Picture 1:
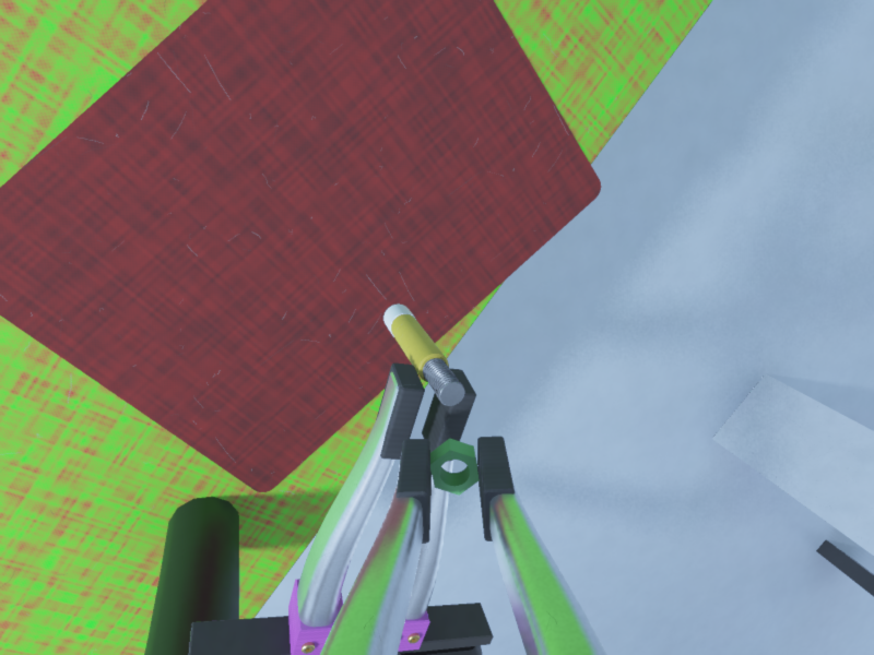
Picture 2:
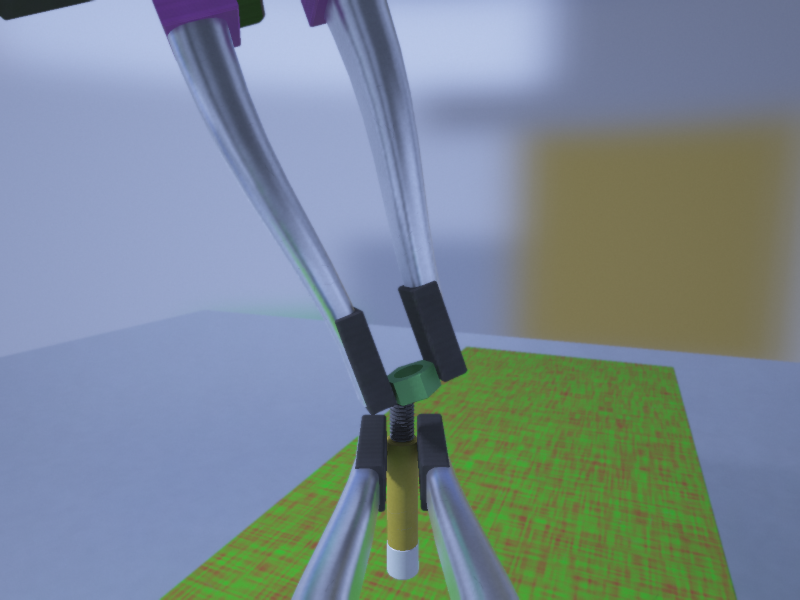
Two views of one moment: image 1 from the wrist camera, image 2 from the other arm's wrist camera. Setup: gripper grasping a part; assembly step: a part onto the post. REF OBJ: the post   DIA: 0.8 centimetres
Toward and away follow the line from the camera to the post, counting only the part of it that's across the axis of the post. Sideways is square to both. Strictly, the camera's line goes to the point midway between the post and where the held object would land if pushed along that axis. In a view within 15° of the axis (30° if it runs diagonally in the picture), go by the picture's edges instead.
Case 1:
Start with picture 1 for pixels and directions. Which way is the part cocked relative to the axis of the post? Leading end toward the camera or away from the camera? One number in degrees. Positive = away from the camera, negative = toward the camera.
+13

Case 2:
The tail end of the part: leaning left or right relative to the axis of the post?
left

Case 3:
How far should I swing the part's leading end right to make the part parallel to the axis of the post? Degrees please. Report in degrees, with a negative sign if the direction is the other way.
-14

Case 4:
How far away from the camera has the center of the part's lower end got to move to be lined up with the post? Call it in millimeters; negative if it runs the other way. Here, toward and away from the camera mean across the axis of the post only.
-17
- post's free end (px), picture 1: (452, 394)
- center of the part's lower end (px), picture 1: (454, 460)
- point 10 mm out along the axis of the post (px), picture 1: (464, 411)
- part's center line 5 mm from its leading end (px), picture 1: (454, 469)
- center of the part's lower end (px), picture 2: (416, 393)
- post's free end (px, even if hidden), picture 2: (401, 386)
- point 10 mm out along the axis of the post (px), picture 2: (401, 355)
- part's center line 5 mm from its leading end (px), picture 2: (410, 377)
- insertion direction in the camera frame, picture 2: [0.01, 0.99, 0.16]
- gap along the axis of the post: 4 mm
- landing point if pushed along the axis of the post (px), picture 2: (416, 408)
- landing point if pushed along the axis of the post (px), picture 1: (449, 451)
